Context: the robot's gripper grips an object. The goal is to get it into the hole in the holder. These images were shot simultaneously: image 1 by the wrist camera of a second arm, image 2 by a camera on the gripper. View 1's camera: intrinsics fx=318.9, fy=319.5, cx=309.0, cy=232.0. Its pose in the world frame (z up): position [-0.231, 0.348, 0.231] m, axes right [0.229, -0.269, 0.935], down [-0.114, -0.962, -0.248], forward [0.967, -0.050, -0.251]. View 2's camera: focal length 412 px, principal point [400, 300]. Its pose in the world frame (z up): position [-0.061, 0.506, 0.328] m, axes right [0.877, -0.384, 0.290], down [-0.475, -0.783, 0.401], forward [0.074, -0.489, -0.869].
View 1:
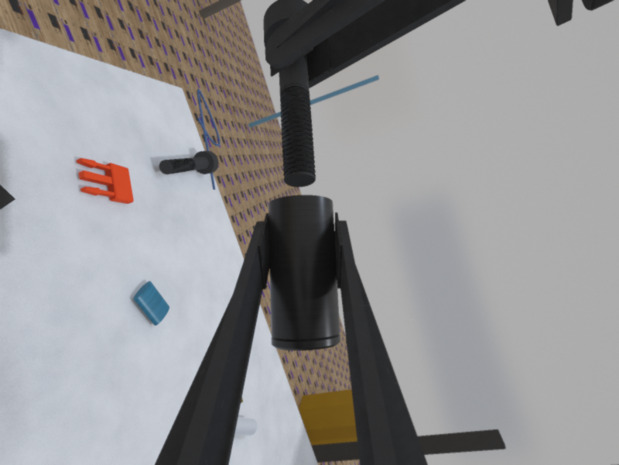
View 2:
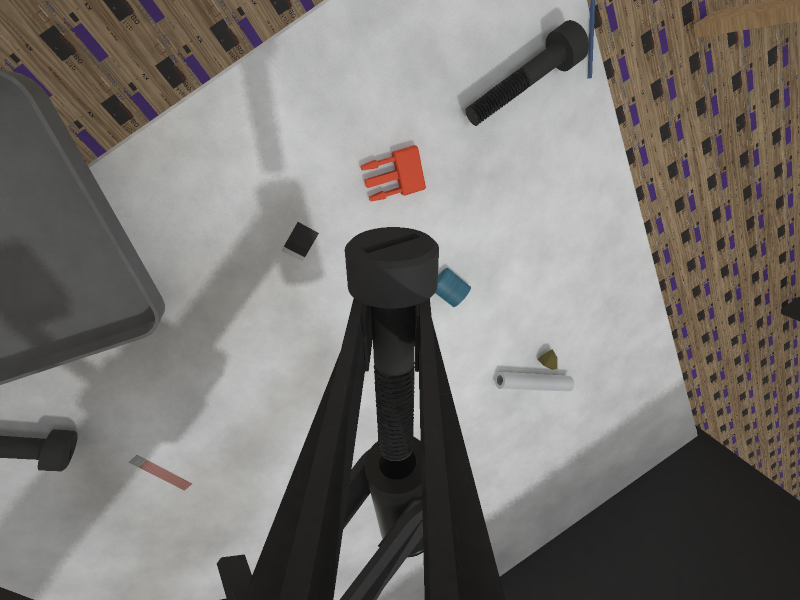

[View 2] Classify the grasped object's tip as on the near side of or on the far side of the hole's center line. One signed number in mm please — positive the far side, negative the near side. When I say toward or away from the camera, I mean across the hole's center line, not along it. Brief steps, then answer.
View 2: leading end at [395, 447], hole at [397, 462]
View 1: leading end at [299, 180], hole at [300, 203]
Let g be the gap along the axis, d the offset away from view 2's camera, and s the offset to the right in view 2
s ≈ 0.4 mm
In view 2 it looks 6.2 mm out along the axis: 0.54 g + 0.84 d = 6.2
In view 1 it looks 11.0 mm out along the axis: 0.97 g - 0.12 d - 0.22 s = 11.0
Solving: g = 11.4 mm, d = 0.0 mm
Answer: 0.0
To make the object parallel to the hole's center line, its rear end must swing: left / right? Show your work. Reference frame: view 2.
Leading end at [395, 447]
50 mm back along its center line: [394, 360]
If it were straight, that would be at [383, 367]
The difference has a component of 12.4 px right
At about 2.65 px/mm, that's 12.4 / 2.65 = 4.7 mm
Its rear end leans asin(4.7 / 50) = 5° that way, so its leading end points left
Answer: Left
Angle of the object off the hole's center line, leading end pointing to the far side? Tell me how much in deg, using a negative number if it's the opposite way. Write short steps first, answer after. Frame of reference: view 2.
If it were straight, the object would be seen about 35° from end-on
It's seen about 39° from end-on
Its rear end leans 39 - 35 = 4° to the far side, so its leading end points to the near side
Answer: -4
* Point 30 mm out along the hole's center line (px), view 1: [298, 144]
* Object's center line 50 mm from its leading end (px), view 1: [294, 93]
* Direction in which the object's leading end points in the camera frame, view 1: [0.06, 0.96, -0.27]
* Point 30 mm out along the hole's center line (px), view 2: [390, 421]
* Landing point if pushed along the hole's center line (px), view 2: [398, 461]
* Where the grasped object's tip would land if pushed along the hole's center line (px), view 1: [300, 204]
